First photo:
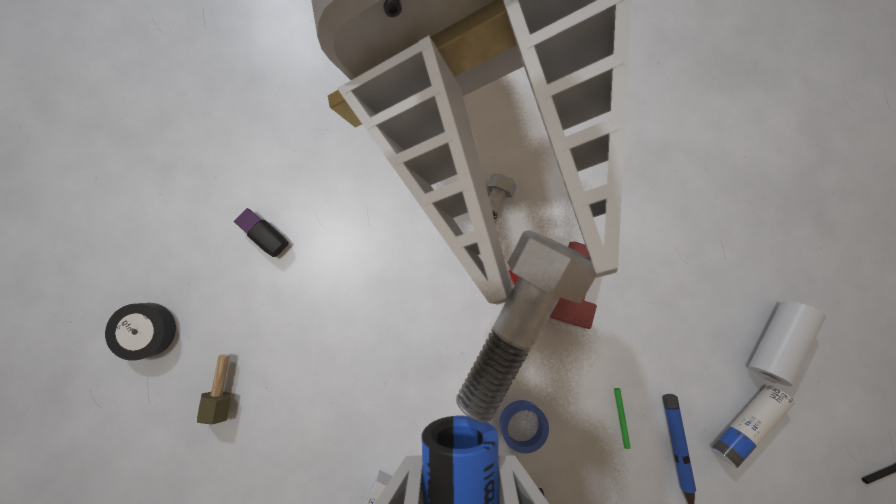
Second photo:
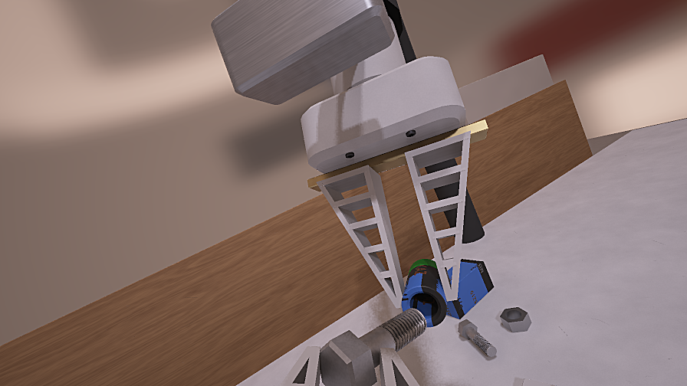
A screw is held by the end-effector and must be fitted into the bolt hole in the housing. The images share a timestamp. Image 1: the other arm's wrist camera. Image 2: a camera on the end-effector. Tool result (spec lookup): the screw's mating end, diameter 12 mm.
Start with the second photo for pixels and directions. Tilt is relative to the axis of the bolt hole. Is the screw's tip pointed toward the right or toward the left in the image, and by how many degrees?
Toward the right, 28.1°

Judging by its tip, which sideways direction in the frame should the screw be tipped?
Left

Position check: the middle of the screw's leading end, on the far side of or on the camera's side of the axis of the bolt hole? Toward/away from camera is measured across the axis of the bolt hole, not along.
Far side

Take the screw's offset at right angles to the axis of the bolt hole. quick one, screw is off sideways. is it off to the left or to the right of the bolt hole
to the left

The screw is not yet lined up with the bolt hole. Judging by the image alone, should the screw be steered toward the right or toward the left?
Toward the right
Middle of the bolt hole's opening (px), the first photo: (459,432)
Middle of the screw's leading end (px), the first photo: (473,407)
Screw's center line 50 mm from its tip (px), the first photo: (558,252)
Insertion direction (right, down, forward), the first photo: [0.02, 1.00, 0.04]
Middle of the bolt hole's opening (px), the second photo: (423,307)
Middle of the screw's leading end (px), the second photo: (416,320)
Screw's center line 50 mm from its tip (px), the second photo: (337,371)
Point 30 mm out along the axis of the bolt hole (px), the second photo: (420,344)
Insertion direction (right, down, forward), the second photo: [0.33, -0.11, 0.94]
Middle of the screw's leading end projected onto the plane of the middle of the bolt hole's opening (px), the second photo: (416,314)
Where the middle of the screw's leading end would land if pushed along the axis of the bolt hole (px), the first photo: (474,427)

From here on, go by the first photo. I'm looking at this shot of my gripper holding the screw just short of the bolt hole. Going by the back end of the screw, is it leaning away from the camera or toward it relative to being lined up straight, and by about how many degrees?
Toward the camera, 10.2°

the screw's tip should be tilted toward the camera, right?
yes
